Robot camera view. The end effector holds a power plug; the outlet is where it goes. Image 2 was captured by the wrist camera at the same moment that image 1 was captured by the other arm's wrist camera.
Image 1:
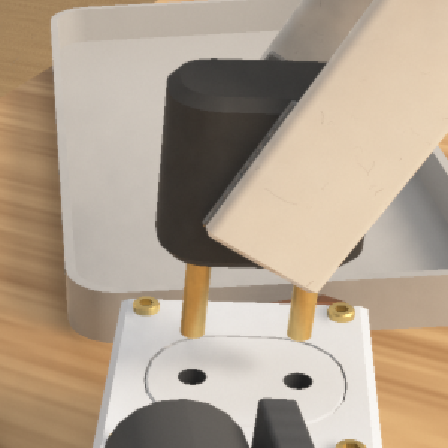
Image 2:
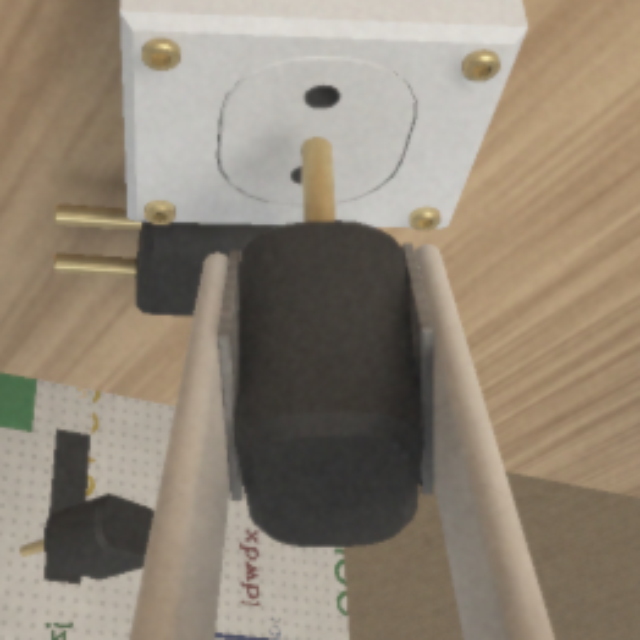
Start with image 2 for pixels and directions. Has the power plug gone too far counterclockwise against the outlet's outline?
Yes
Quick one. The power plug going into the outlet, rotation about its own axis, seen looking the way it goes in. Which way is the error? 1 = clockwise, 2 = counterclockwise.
2
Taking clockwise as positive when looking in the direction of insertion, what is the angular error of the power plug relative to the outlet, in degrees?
-9°
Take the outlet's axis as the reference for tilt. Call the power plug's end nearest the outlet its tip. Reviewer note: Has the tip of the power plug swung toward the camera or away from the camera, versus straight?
The tip has swung 5° away from the camera.
